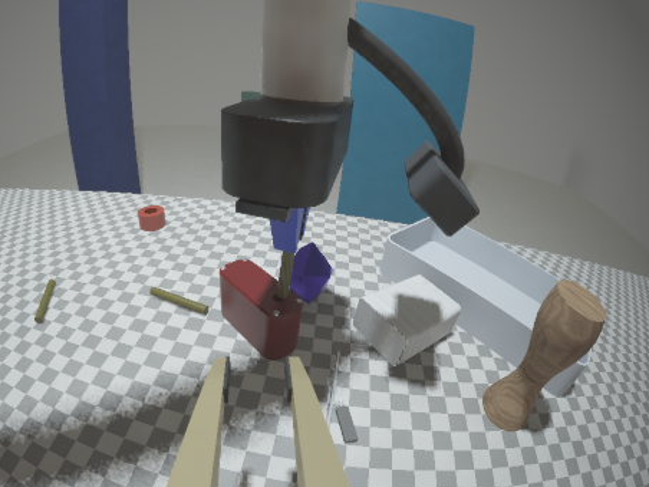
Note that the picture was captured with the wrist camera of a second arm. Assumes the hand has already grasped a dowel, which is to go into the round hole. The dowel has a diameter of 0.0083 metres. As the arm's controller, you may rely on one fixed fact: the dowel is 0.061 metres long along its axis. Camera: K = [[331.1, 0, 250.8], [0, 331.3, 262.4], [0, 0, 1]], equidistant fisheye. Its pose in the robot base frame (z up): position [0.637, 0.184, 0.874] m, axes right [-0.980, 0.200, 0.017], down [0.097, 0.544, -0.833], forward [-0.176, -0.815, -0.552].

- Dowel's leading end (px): (282, 295)
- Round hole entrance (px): (278, 298)
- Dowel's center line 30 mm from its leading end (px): (287, 259)
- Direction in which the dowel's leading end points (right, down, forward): [-0.07, 0.85, 0.52]
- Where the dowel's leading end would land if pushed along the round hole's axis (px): (282, 295)
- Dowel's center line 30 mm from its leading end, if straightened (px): (285, 260)
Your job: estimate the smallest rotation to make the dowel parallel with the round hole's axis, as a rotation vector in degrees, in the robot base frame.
[-2, 3, 0]
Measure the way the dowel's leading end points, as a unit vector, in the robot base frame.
[0.05, 0.03, -1.00]
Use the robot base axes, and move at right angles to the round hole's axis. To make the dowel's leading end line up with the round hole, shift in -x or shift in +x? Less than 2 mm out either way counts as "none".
+x
